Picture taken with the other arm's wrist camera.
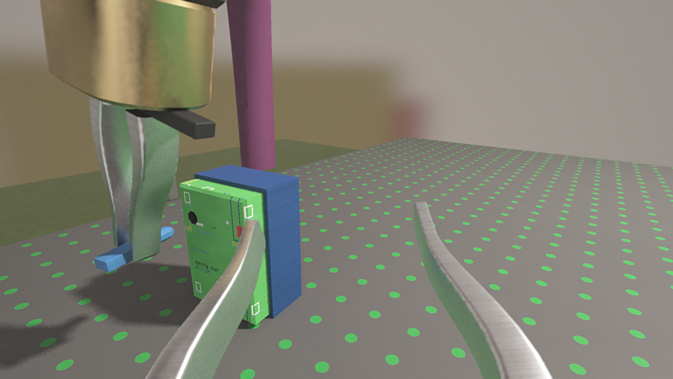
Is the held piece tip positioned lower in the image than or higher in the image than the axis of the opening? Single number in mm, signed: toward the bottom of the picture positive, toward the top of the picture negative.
+2.3
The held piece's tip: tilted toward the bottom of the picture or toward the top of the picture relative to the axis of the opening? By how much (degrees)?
5° up
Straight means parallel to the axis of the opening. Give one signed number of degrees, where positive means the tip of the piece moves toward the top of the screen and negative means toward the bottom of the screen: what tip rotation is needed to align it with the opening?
-5
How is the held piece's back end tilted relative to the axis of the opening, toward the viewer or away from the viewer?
toward
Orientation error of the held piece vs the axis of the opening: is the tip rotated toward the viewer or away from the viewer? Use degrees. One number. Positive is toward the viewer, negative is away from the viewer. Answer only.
-5
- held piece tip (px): x=171, y=230
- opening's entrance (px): x=192, y=217
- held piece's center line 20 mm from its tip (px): x=138, y=246
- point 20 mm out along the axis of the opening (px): x=161, y=229
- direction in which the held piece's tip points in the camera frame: [0.42, -0.31, 0.85]
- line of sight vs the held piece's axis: 56°
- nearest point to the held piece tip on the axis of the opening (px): x=168, y=226
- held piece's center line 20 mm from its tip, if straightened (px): x=135, y=244
